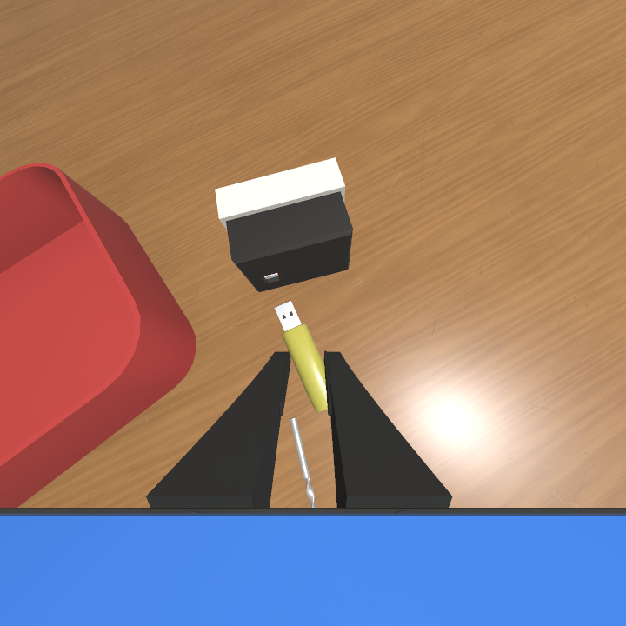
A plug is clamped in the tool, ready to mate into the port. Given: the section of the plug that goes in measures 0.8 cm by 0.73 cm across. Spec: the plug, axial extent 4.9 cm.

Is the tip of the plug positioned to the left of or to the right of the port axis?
Right
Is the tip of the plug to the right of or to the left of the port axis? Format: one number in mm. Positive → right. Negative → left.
2.6
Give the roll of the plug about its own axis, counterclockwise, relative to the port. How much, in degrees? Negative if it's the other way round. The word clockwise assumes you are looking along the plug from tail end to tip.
-5
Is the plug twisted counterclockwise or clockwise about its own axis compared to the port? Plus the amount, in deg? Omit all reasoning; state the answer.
Clockwise, 5°
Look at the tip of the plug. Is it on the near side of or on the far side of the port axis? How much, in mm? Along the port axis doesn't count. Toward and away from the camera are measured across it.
Near side, 0.3 mm
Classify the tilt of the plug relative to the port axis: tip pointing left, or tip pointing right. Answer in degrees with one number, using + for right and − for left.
-12
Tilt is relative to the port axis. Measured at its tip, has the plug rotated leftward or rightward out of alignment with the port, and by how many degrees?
Leftward, 12°
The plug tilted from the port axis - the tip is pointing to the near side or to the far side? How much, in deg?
Near side, 8°
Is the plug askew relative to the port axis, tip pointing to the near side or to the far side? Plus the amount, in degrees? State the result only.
Near side, 8°
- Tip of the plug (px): (283,305)
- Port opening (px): (271,278)
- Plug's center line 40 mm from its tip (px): (319,386)
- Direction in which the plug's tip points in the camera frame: [-0.41, -0.90, 0.13]
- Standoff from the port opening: 14.8 mm
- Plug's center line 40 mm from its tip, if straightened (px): (301,394)
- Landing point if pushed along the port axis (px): (277,277)
